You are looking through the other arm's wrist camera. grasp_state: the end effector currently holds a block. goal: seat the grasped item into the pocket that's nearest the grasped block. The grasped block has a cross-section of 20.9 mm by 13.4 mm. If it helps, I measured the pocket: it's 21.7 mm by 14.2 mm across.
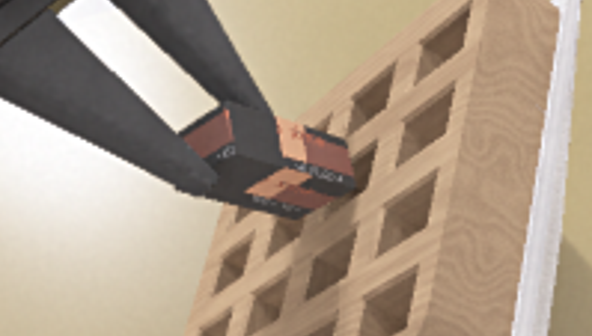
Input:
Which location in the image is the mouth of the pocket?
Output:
(348, 180)
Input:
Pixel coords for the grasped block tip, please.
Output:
(322, 180)
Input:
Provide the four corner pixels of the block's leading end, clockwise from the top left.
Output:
(290, 174), (346, 142), (355, 187), (298, 218)
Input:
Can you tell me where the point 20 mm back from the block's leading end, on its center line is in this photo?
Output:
(264, 164)
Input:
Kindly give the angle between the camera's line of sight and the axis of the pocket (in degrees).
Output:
70
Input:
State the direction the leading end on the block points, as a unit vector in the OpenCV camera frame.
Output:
[0.60, 0.12, 0.79]
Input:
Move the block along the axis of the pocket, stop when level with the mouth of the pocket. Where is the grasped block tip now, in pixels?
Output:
(341, 191)
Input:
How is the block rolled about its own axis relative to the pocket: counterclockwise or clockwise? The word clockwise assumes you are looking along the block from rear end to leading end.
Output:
Counterclockwise
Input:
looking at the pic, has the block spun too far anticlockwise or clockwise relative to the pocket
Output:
anticlockwise
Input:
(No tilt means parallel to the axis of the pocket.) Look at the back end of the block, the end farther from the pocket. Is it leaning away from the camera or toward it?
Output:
Toward it
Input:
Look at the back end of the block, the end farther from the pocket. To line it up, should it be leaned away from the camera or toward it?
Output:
Away
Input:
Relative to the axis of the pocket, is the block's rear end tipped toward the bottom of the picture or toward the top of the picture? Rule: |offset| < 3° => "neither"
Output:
Down
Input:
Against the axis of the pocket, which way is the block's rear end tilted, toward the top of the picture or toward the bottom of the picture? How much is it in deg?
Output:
9° down
